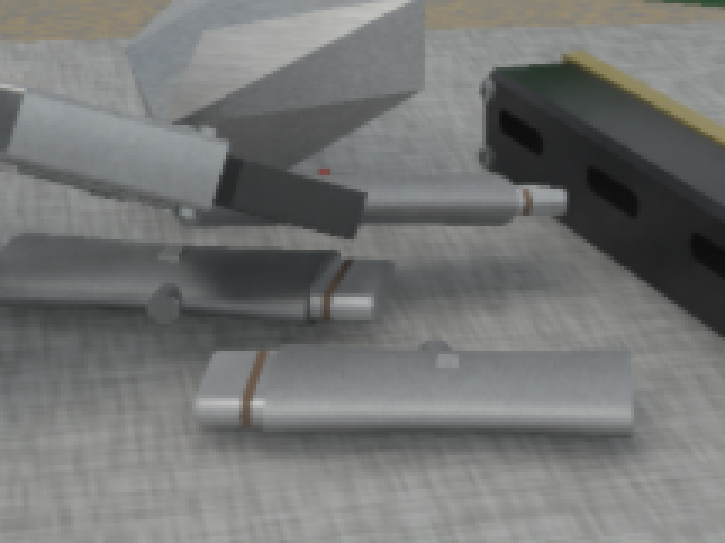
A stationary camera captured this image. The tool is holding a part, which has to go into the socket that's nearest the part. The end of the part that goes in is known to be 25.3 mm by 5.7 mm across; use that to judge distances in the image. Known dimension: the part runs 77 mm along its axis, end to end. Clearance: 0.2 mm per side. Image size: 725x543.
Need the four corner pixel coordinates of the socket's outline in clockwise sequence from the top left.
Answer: (587, 162), (639, 195), (637, 222), (586, 188)
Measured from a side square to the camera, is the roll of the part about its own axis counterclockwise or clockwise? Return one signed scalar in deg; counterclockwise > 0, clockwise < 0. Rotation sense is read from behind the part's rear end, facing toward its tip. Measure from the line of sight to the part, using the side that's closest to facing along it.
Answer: -3
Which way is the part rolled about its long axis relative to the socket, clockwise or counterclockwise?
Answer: counterclockwise
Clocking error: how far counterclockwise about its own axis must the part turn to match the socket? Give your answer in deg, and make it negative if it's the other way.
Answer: -14
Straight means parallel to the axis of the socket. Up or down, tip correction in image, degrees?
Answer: Up 7°
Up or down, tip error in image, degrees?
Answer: Down 7°
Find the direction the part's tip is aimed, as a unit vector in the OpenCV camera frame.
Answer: [0.88, 0.02, 0.47]
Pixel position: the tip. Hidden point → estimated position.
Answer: (546, 199)
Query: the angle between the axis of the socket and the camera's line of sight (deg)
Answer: 64
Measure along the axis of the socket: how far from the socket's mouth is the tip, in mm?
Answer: 16.0 mm
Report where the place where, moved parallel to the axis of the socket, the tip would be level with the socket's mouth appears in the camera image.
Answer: (612, 191)
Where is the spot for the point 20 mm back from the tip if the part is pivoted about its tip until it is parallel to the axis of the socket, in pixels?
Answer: (461, 210)
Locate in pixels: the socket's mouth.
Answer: (612, 191)
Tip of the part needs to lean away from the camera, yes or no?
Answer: Yes
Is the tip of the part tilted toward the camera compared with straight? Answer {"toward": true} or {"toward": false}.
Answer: {"toward": true}
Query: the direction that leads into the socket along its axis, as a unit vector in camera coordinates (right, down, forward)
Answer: [0.85, -0.09, 0.52]
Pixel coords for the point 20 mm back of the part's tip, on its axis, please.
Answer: (458, 199)
